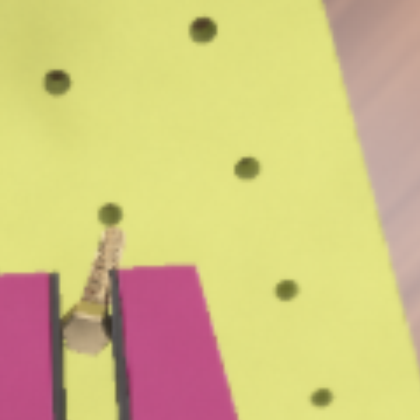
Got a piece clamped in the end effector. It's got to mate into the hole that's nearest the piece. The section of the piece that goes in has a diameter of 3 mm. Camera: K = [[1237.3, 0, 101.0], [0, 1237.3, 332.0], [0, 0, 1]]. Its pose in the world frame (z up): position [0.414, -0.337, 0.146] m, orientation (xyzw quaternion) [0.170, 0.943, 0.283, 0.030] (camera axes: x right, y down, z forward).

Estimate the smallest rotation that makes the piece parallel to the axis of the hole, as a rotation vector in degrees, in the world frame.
[-4, -10, 0]
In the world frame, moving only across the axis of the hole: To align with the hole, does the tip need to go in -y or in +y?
+y
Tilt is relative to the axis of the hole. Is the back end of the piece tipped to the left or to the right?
left
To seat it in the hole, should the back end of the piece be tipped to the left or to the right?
right
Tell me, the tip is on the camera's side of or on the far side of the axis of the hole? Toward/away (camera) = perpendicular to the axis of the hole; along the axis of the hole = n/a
camera's side
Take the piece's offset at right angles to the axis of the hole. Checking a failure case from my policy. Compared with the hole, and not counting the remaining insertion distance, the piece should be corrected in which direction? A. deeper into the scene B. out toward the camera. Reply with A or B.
A
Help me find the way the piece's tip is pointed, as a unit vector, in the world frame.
[-0.18, 0.06, -0.98]
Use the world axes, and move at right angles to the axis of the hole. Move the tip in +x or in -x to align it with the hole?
+x
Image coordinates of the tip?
x=114, y=237
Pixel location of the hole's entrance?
x=110, y=215
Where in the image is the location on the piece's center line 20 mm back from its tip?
x=85, y=334
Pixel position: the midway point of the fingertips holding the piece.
x=86, y=310
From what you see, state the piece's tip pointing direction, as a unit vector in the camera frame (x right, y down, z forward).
[0.15, -0.54, 0.83]
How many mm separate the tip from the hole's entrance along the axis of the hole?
12.2 mm
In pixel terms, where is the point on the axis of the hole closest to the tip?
x=115, y=265
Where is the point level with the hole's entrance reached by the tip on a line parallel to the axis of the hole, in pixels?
x=109, y=188
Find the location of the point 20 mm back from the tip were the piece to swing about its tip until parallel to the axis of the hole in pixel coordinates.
x=123, y=335
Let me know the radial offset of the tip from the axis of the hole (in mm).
3.6 mm
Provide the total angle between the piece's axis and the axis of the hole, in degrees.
11°
